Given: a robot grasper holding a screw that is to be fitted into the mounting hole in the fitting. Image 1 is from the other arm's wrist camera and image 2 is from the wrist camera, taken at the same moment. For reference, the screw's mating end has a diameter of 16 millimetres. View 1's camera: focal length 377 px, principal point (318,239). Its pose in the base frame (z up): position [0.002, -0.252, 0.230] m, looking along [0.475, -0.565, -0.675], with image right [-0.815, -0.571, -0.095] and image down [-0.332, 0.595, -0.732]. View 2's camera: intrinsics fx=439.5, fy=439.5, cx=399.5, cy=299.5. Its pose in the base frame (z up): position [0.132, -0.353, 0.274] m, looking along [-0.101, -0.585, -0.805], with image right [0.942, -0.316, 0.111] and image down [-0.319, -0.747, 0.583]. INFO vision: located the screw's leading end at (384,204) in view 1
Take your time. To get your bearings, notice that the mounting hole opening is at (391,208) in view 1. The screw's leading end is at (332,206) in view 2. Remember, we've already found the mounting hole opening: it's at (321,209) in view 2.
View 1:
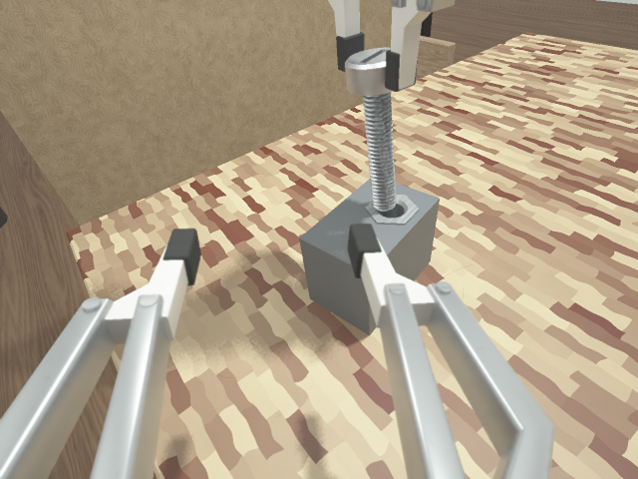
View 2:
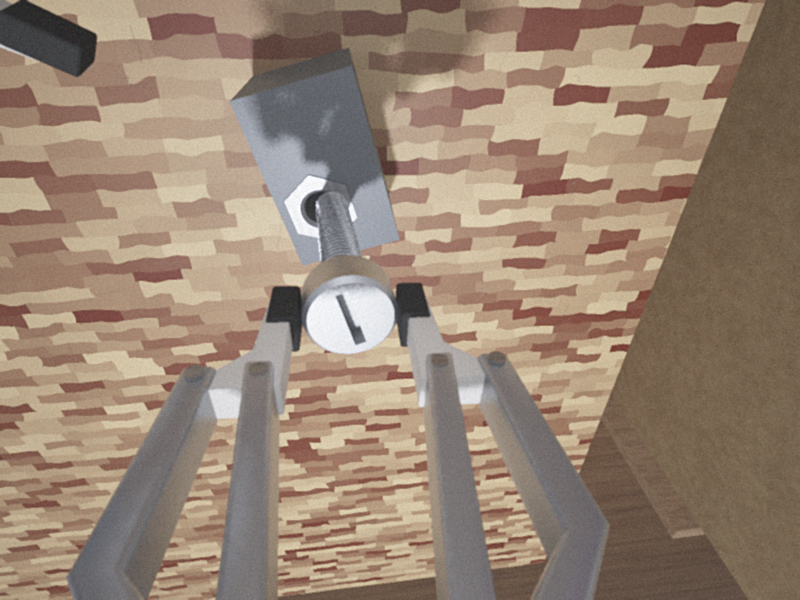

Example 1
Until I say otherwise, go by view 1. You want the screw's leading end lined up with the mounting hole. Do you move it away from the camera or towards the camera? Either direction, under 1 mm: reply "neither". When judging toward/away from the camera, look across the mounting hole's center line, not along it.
Towards
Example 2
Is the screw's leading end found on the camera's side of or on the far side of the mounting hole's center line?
Far side
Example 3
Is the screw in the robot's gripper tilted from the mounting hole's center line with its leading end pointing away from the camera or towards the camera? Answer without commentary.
Towards
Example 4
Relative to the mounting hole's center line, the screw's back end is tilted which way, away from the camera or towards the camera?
Away
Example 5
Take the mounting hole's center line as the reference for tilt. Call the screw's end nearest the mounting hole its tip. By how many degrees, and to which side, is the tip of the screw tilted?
4° to the right
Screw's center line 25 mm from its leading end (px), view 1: (381,172)
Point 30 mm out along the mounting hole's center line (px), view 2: (319,238)
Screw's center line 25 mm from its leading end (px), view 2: (335,228)
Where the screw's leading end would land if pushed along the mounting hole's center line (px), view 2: (332,205)
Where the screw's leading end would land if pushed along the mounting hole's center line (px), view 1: (384,205)
